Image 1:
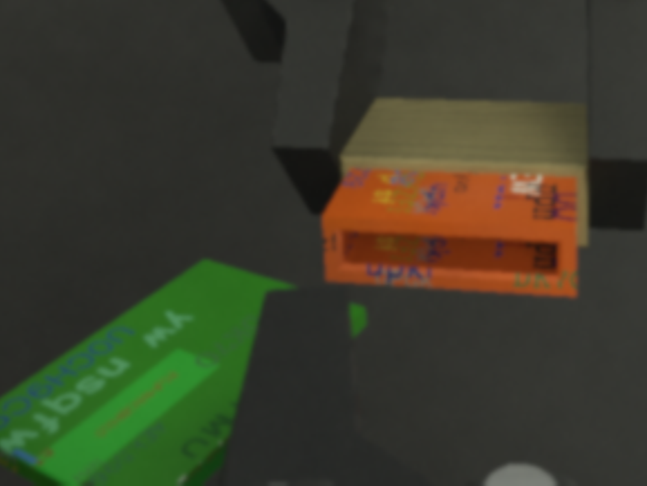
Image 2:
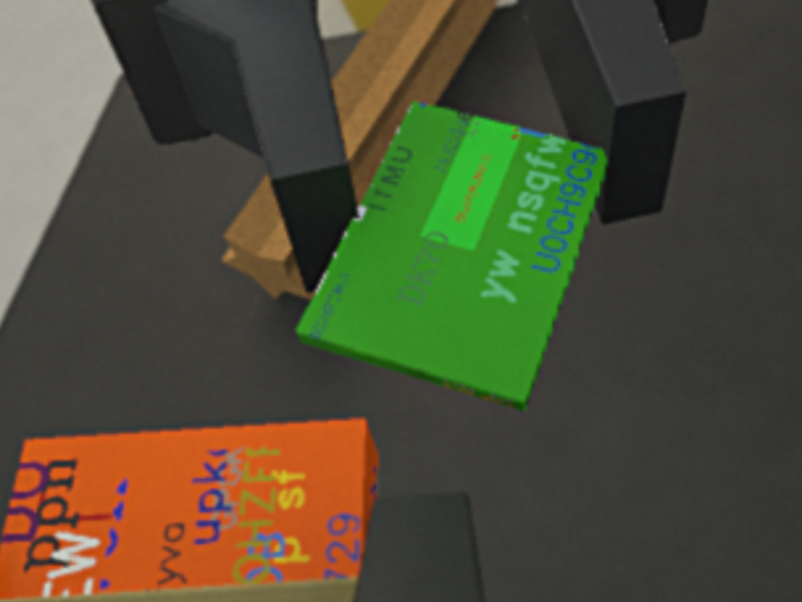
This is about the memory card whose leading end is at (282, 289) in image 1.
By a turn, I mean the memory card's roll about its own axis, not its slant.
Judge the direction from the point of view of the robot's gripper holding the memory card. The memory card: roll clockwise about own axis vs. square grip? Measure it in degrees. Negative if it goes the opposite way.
0
